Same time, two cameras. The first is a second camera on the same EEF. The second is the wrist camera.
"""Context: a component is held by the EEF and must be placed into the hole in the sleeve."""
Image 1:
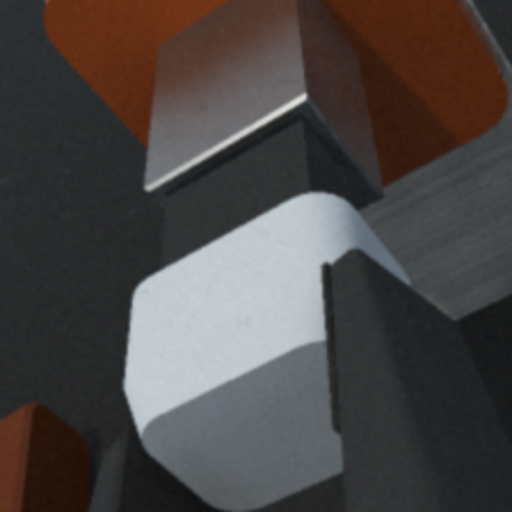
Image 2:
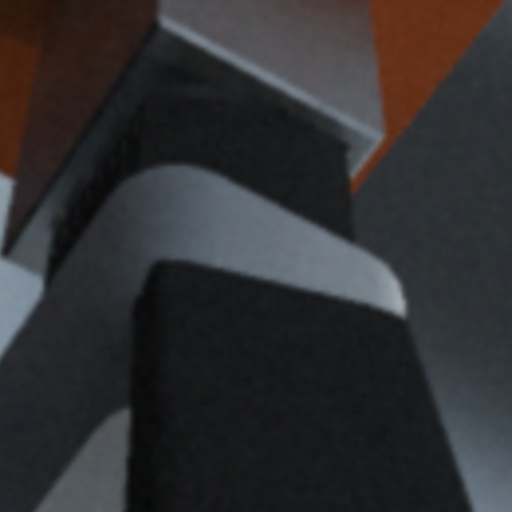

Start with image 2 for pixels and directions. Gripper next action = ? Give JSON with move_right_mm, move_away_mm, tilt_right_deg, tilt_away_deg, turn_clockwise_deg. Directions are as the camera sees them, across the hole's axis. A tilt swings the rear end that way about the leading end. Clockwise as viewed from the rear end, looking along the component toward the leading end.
{"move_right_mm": 0.0, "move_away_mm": -0.1, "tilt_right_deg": 0, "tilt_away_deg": 0, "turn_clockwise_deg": 0}
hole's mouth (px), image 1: [265, 195]
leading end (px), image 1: [266, 198]
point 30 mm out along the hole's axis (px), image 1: [275, 395]
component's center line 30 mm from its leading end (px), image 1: [276, 401]
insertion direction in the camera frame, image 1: [-0.02, -0.63, 0.77]
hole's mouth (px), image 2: [186, 201]
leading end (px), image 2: [186, 210]
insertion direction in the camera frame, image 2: [0.04, -0.59, 0.81]
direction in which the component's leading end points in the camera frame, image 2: [0.05, -0.58, 0.81]
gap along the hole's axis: 1 mm
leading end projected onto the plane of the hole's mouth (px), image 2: [186, 203]
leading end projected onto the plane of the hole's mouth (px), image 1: [265, 194]
